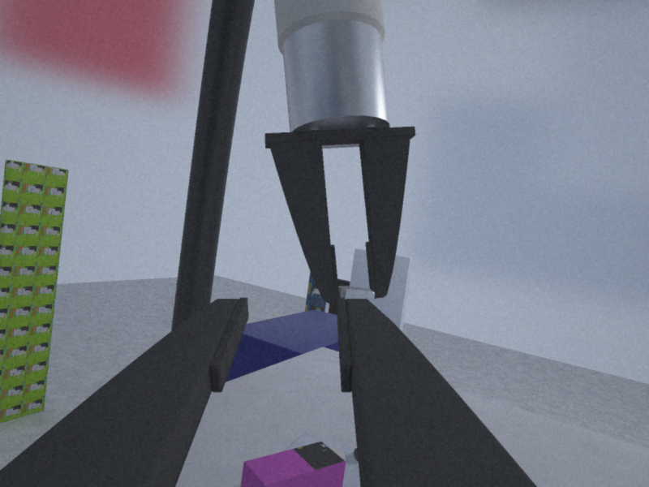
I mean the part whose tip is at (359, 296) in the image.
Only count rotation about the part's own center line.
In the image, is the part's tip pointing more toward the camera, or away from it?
Toward

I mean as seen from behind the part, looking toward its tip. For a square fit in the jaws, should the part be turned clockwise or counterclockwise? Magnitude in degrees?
Clockwise, 12°
